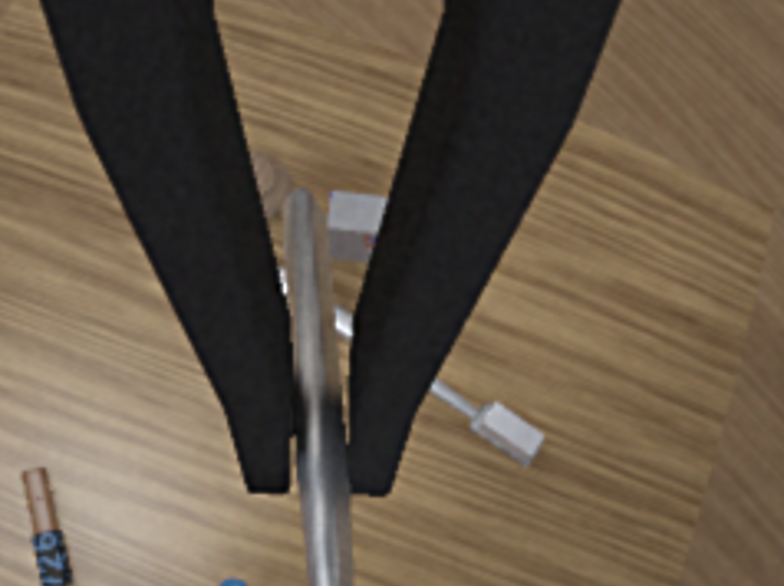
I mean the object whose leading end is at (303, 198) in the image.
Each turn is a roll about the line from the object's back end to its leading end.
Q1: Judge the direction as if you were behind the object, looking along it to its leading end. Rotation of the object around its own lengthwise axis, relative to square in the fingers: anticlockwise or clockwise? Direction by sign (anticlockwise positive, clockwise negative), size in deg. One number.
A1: 29.5

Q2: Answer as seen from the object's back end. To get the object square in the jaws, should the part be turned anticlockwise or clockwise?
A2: clockwise

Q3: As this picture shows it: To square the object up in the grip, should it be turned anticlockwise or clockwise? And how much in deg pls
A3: 29.5° clockwise
